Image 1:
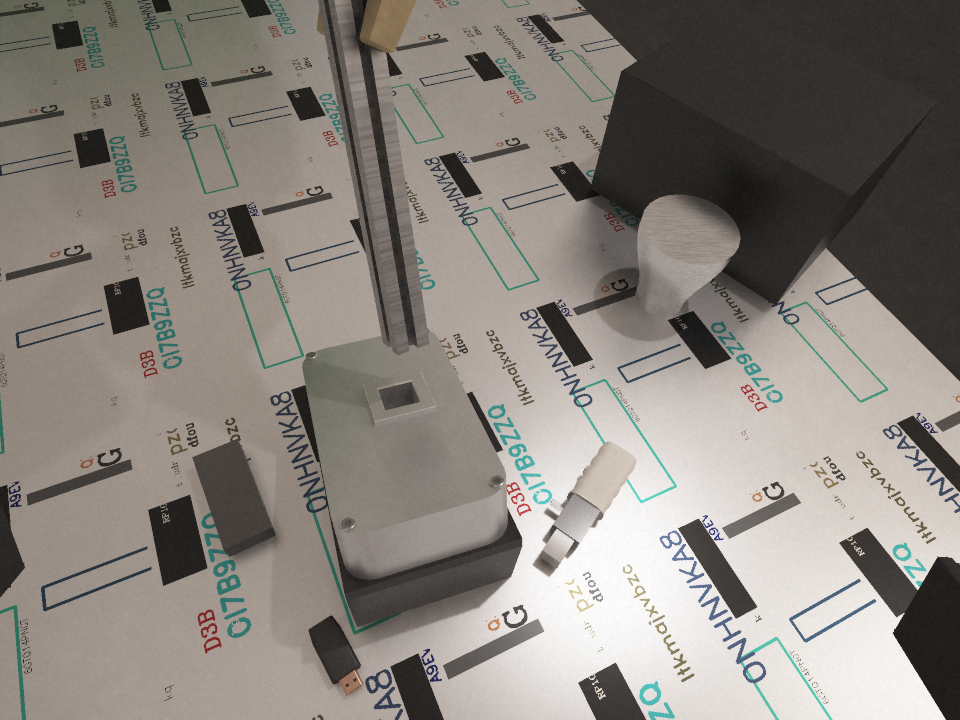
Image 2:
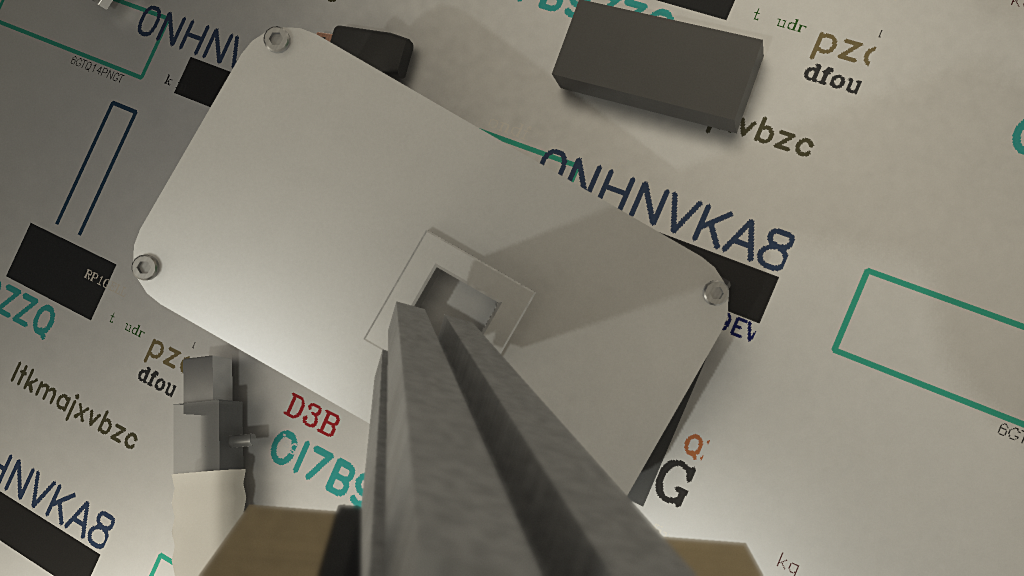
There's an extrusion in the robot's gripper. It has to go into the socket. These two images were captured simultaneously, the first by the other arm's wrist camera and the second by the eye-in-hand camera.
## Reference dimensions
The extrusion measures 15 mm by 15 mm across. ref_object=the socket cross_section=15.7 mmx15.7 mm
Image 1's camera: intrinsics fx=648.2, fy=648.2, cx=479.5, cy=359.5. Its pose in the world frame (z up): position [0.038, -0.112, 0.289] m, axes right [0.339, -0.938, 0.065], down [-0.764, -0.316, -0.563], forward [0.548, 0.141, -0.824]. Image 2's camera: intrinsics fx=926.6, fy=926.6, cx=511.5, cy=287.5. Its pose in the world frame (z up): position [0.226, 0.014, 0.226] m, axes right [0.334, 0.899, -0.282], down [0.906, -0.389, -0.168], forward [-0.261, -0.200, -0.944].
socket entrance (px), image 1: (398, 394)
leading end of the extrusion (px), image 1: (406, 343)
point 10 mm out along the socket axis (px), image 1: (395, 377)
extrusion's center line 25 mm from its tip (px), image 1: (396, 289)
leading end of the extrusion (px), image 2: (423, 349)
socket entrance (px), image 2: (449, 315)
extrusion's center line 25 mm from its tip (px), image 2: (429, 369)
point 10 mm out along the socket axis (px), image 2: (447, 317)
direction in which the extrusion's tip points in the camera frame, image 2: [-0.13, -0.06, 0.99]
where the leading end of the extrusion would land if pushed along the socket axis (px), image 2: (433, 341)
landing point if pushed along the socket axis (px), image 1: (412, 391)
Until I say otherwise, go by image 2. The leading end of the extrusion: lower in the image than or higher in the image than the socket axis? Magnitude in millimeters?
lower, 5.6 mm
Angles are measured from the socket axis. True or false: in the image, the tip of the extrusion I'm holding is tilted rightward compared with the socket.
False
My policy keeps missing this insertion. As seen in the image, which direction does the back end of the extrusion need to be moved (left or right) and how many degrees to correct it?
Left, 7 degrees
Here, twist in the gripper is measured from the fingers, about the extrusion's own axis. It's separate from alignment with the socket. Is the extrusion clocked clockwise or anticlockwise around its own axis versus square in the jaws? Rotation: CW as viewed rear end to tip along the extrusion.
clockwise
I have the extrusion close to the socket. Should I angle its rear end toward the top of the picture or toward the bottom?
Top
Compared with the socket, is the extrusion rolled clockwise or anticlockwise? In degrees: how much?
anticlockwise, 14°
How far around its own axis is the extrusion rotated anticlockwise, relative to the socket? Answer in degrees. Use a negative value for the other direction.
14
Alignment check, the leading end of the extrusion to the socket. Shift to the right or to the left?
right
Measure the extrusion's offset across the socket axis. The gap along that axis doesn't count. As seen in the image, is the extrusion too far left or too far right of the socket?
Too far left
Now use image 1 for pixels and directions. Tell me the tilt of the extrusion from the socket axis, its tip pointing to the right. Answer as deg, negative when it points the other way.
1
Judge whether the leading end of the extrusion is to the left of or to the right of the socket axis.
right
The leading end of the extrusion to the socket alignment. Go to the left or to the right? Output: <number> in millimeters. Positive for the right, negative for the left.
-6.5
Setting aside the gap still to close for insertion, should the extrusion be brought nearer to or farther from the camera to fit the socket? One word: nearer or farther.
nearer
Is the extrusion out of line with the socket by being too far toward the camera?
No
